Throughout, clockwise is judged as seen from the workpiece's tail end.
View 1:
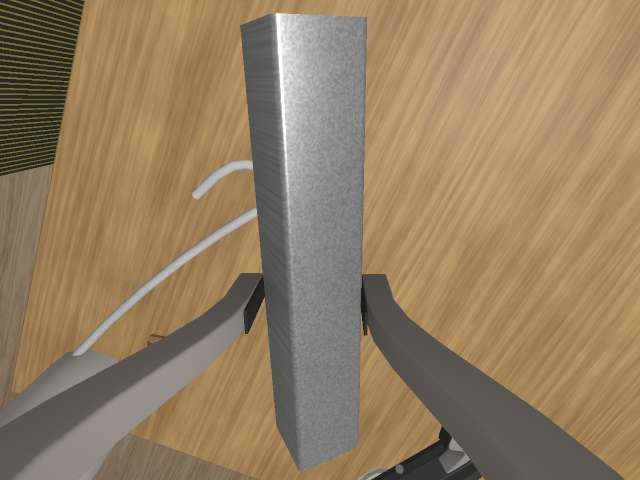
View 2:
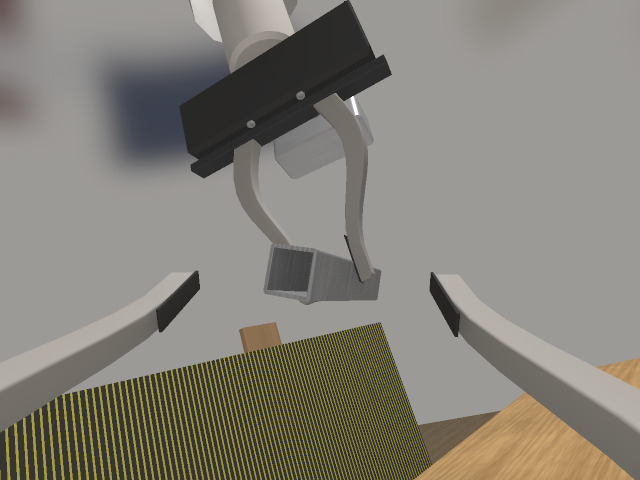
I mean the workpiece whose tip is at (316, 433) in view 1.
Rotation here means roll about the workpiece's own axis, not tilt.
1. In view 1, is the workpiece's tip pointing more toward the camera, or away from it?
Away

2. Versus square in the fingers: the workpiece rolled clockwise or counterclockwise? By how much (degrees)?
Counterclockwise, 29.6°
